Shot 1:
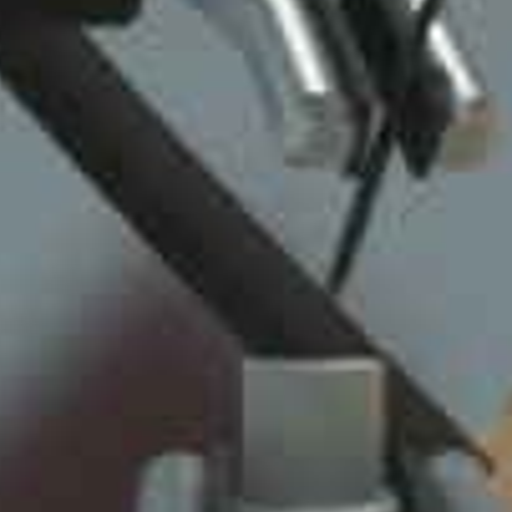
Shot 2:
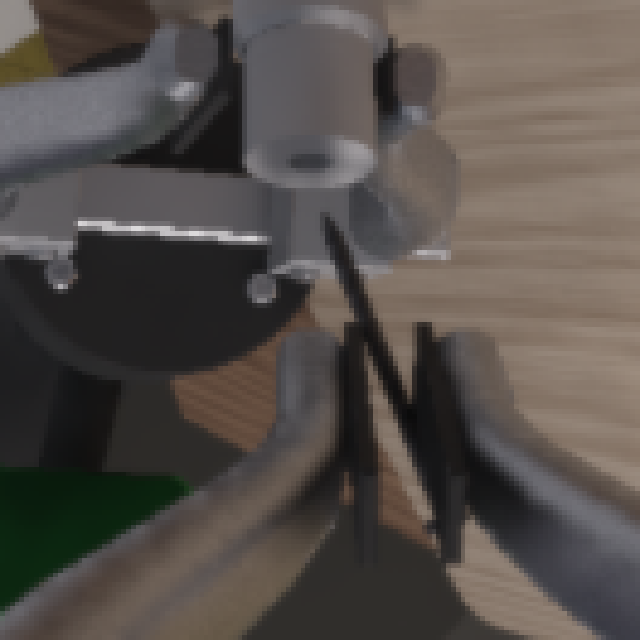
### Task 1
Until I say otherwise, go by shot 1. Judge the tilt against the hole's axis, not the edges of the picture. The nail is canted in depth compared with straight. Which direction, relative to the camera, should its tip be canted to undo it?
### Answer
Away from the camera

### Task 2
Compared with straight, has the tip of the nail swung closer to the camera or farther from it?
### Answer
closer

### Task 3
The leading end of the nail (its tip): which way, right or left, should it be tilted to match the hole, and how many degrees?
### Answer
Right, 19°

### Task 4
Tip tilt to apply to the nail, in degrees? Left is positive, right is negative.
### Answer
-19°

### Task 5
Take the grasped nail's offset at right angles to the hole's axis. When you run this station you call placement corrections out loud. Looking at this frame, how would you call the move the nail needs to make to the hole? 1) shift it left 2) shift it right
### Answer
1

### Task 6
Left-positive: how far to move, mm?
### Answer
1.4 mm
